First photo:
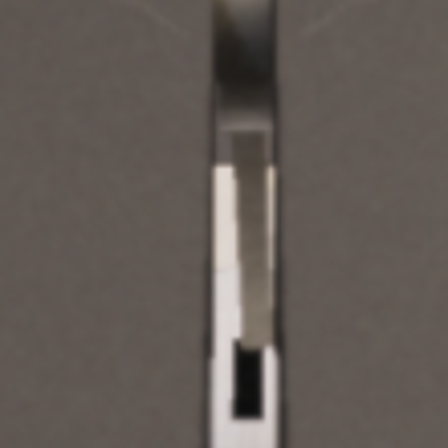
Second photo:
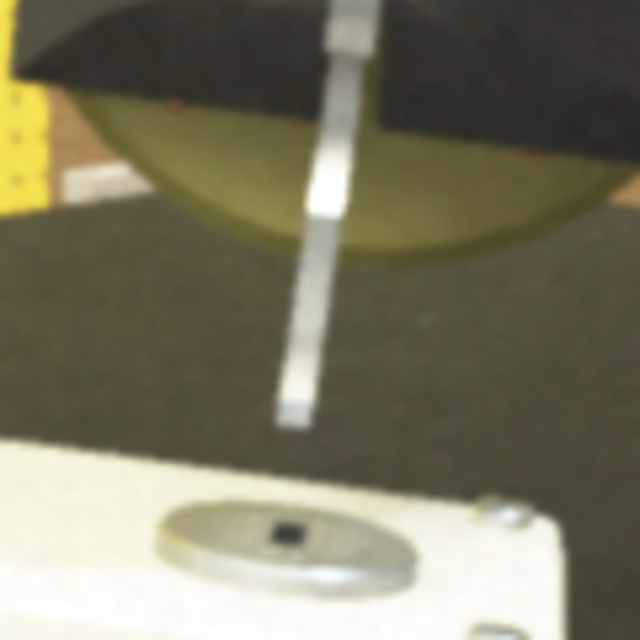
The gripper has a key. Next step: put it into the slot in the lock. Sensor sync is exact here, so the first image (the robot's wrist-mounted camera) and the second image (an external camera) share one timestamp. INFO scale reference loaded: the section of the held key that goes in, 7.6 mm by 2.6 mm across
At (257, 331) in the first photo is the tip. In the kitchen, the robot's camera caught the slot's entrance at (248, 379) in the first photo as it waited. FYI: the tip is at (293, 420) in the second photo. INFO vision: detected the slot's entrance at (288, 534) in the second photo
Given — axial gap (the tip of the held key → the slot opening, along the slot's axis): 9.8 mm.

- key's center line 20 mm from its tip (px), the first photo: (252, 180)
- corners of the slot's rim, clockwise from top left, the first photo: (232, 337), (265, 338), (263, 422), (230, 421)
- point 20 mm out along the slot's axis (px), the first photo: (248, 275)
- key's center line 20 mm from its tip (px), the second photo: (328, 192)
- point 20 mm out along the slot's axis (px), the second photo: (318, 302)
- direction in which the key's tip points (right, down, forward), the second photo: [-0.14, 0.89, 0.44]
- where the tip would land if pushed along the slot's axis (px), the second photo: (279, 533)
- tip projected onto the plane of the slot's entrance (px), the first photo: (257, 379)
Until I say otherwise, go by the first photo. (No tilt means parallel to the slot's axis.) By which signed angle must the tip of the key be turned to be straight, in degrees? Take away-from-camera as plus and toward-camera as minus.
+9°
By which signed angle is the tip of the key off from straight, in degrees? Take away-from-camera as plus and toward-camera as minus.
-9°
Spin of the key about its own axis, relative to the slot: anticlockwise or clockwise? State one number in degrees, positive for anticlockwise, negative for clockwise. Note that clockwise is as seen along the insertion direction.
1
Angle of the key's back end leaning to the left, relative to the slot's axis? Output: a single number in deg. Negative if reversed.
2
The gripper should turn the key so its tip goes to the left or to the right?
So the tip goes to the left.
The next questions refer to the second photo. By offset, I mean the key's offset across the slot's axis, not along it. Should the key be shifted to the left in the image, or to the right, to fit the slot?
It should be shifted to the right.
